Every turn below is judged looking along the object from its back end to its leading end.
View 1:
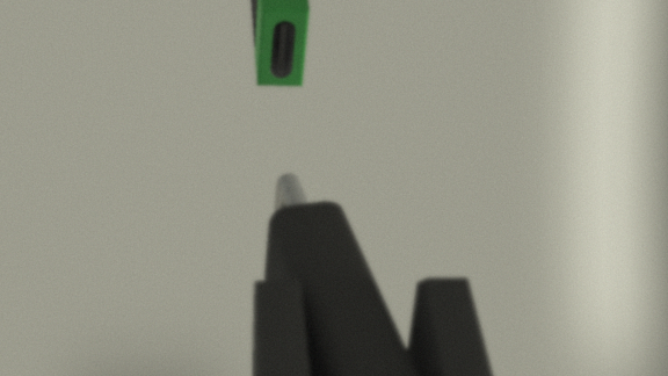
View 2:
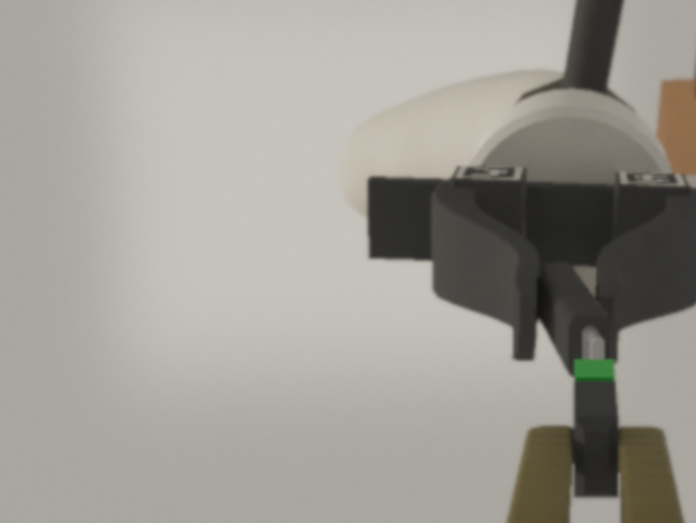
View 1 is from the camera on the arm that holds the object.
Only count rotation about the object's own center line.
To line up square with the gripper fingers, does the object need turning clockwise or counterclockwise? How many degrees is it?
2° counterclockwise
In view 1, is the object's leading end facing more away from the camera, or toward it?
Away
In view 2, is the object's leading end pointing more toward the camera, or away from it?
Toward
